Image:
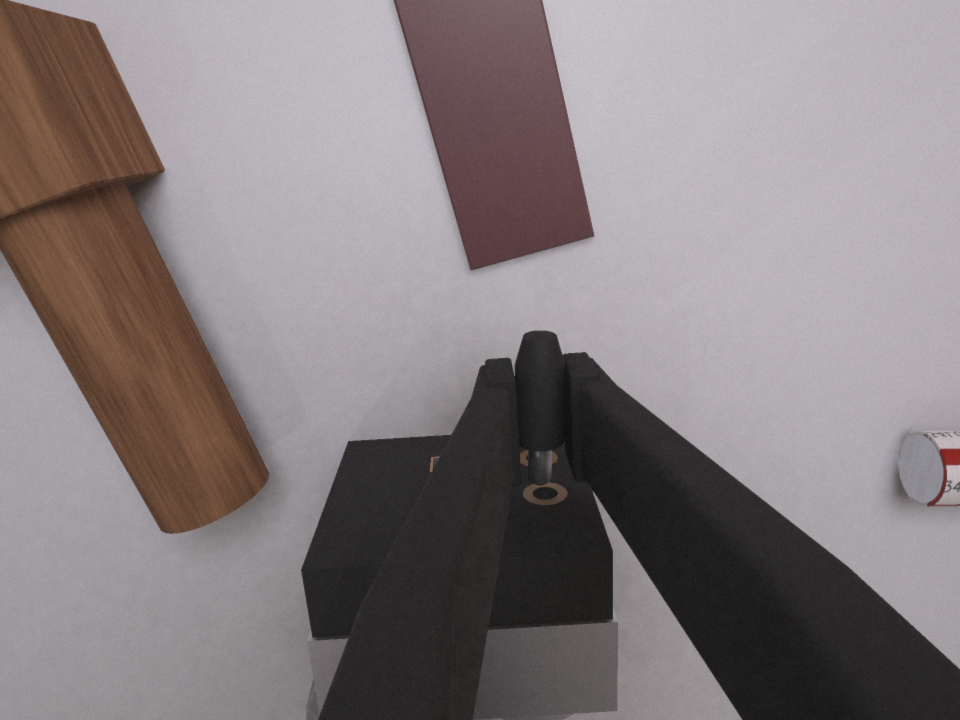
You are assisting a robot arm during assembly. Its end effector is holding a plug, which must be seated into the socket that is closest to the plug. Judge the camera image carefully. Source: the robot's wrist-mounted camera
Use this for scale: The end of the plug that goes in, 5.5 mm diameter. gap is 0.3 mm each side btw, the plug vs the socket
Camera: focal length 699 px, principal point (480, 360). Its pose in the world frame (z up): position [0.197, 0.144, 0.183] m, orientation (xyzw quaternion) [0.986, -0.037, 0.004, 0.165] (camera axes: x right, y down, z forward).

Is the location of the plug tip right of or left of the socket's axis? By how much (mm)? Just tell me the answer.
1.1 mm left
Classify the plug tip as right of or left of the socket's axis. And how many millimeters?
1.1 mm left
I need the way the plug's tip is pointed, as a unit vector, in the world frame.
[-0.04, -1.00, -0.05]
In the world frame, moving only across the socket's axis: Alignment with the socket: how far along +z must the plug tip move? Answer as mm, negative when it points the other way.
0.0
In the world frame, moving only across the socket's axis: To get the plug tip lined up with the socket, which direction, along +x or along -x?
+x
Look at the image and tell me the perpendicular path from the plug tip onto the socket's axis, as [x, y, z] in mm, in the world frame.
[1.1, 0.0, 0.0]
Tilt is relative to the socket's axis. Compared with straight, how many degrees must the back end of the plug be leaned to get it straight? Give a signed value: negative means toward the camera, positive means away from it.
+3°
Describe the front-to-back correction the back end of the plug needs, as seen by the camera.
Leaning away from the camera
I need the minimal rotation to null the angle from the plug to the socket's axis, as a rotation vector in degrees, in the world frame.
[-3, 0, 2]
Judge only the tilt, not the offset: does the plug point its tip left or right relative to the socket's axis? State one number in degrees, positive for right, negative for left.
-2
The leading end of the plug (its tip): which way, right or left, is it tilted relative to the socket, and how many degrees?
Left, 2°
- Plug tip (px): (539, 480)
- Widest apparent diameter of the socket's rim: 25 px
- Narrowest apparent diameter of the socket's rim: 13 px
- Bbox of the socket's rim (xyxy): [532, 487, 557, 499]
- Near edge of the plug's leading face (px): (539, 485)
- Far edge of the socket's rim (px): (544, 487)
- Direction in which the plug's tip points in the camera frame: [0.03, 0.93, 0.37]
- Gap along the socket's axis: 3.4 mm
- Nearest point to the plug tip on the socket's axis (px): (544, 480)
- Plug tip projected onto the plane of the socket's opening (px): (540, 493)
